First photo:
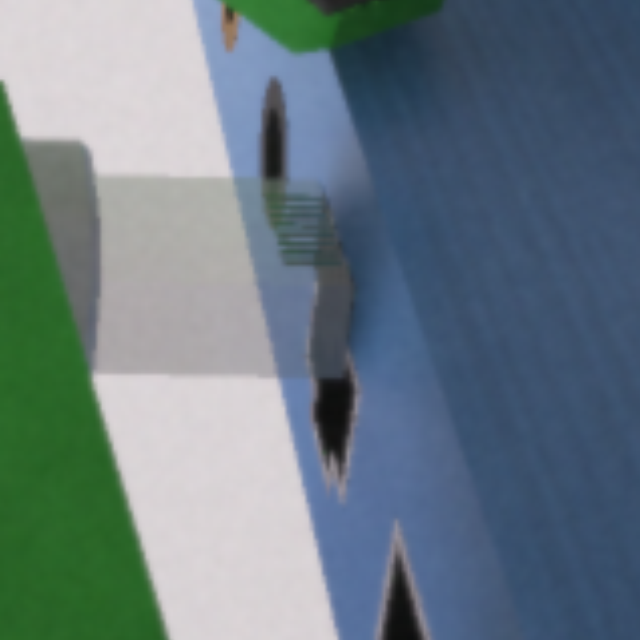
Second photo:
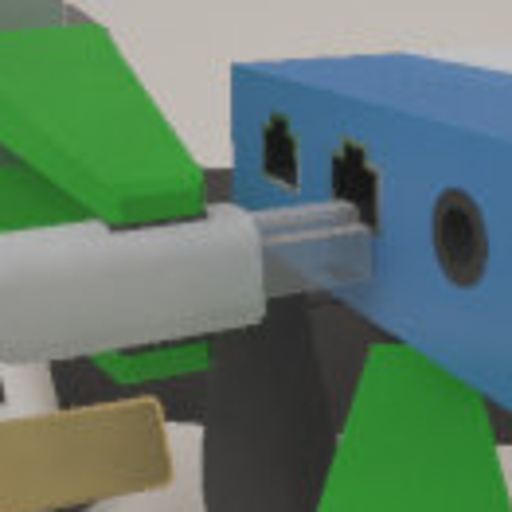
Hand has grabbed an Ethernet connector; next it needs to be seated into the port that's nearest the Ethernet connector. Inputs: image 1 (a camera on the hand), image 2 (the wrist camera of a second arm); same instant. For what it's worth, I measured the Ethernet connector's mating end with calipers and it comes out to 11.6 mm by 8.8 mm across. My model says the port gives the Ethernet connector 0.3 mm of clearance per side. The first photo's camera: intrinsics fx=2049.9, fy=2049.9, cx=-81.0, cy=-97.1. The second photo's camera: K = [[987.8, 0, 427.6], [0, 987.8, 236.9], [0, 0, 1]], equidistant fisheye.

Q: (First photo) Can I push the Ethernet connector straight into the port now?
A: Not yet. Twist the Ethernet connector 3 deg clockwise, as seen from its rear end. Shift the Ethernet connector 5.8 mm down in the image and 4.0 mm away from the camera. Then push it straight in.
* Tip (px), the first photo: [333, 276]
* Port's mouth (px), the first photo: [331, 372]
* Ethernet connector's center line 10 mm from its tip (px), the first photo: [170, 272]
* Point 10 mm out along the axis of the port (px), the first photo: [172, 368]
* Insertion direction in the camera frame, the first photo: [1.00, 0.02, 0.01]
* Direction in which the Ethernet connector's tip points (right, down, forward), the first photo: [1.00, 0.02, 0.01]
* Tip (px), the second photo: [352, 244]
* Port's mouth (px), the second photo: [354, 190]
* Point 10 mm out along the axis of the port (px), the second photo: [283, 199]
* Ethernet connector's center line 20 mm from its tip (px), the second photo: [207, 267]
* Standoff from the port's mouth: 0.6 mm
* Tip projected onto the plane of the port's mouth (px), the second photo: [356, 243]
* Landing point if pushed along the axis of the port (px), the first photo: [343, 276]
